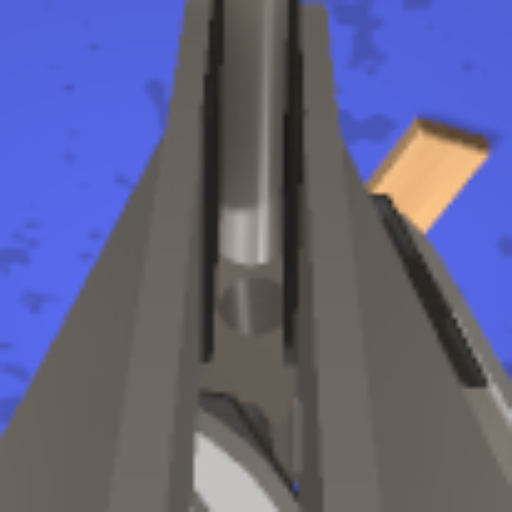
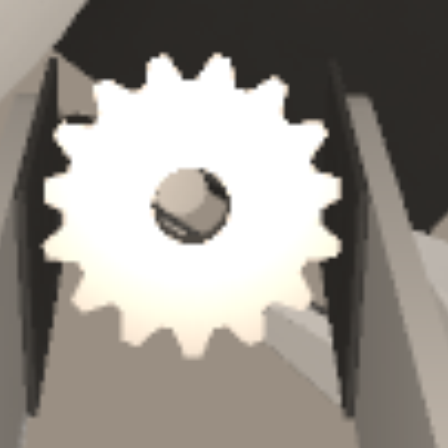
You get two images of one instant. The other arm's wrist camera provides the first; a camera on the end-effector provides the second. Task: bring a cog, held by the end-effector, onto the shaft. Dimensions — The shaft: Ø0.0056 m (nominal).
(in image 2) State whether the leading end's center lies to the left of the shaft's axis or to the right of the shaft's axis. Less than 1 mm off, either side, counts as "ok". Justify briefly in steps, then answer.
Leading end at (191, 199), shaft at (180, 188)
Gap along the axis ≈ 7.6 mm
Pushed straight on, it lands at (176, 193)
Its miss has a component of 3.4 px to the left
Scale that way ≈ 9.31 px/mm
Offset = 3.4 / 9.31 = 0.4 mm
Answer: ok

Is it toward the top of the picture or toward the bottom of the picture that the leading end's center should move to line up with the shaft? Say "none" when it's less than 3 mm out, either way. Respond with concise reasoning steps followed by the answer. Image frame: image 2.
Leading end at (191, 199), shaft at (180, 188)
Gap along the axis ≈ 7.6 mm
Pushed straight on, it lands at (176, 193)
Its miss has a component of 4.9 px toward the bottom of the picture
Scale that way ≈ 9.29 px/mm
Offset = 4.9 / 9.29 = 0.5 mm
Answer: none

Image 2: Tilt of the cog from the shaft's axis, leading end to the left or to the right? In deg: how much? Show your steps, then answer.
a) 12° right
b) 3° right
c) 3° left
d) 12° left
Leading end at (191, 199)
10 mm back along its center line: (191, 203)
If it were straight, that would be at (212, 208)
The difference has a component of 21.1 px to the left
At about 10.53 px/mm, that's 21.1 / 10.53 = 2.0 mm
Its rear end leans asin(2.0 / 10) = 12° that way, so its leading end points to the right
Answer: a

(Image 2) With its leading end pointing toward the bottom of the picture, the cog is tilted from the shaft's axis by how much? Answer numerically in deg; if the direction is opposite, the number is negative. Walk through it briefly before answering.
Leading end at (191, 199)
10 mm back along its center line: (191, 203)
If it were straight, that would be at (212, 208)
The difference has a component of 5.2 px toward the top of the picture
At about 10.53 px/mm, that's 5.2 / 10.53 = 0.5 mm
Its rear end leans asin(0.5 / 10) = 3° that way, so its leading end points toward the bottom of the picture
Answer: 3

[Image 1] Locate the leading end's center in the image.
(255, 305)

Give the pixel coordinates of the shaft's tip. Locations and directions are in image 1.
(250, 246)

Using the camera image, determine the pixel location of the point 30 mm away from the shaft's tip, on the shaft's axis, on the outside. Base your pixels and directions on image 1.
(245, 459)

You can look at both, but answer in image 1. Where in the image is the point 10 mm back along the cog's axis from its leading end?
(260, 363)

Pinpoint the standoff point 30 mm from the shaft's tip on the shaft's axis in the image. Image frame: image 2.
(248, 215)

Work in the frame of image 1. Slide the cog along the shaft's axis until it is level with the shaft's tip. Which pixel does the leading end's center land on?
(257, 246)

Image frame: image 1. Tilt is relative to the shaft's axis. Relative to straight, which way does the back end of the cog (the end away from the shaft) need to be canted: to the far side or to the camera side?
Camera side

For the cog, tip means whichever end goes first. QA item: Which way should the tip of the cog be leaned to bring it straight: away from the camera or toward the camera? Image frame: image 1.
The tip should be leaned 11° away from the camera.
